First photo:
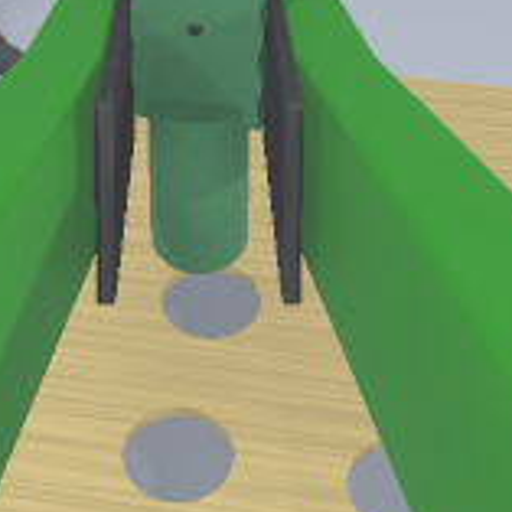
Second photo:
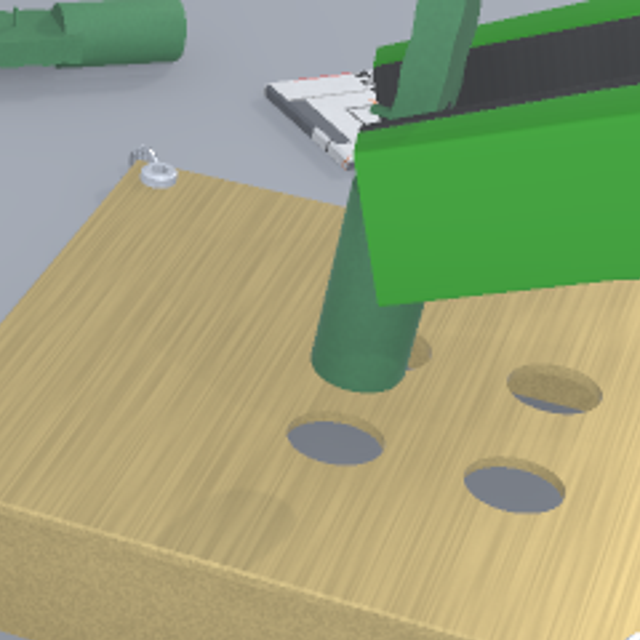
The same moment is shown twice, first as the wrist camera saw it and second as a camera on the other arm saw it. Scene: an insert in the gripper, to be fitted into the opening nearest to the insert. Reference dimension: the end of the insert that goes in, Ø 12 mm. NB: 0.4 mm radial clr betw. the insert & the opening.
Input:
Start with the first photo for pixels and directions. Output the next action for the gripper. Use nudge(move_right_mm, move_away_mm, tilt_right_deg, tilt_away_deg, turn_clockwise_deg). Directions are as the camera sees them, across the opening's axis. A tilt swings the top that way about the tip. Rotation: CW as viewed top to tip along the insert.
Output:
nudge(1.5, 0.8, 0, 2, 0)
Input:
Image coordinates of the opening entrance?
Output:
(210, 299)
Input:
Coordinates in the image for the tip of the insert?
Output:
(199, 238)
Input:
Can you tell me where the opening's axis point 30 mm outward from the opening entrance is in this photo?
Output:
(212, 117)
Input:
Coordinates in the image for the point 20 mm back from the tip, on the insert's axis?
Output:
(199, 117)
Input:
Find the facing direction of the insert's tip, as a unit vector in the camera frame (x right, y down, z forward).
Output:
[0.00, 0.84, 0.54]
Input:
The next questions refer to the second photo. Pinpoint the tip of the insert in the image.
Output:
(356, 368)
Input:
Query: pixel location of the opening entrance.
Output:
(335, 437)
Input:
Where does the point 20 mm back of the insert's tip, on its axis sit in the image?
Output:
(394, 223)
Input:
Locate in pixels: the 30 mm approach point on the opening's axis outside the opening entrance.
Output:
(380, 226)
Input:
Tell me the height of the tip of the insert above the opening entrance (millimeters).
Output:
11.4
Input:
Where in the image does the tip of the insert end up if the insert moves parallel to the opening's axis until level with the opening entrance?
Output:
(340, 444)
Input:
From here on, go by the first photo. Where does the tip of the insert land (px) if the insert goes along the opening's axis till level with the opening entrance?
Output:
(199, 304)
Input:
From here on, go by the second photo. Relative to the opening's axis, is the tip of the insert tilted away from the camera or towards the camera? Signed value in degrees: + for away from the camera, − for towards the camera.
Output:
0
